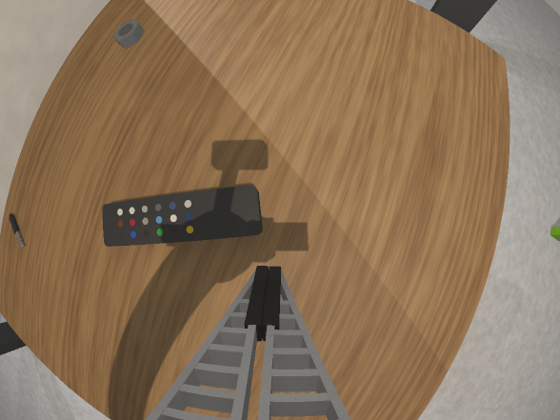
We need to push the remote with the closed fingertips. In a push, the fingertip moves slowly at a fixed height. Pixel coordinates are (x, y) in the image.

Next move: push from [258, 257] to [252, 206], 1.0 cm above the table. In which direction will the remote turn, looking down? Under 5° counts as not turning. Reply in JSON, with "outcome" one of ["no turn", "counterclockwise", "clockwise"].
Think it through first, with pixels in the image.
In the image, it goes mostly up.
The center of mass is at [173, 219].
The push's line passes right of the center of mass.
Pushing up, right of the center of mass, turns it counterclockwise.
Answer: {"outcome": "counterclockwise"}
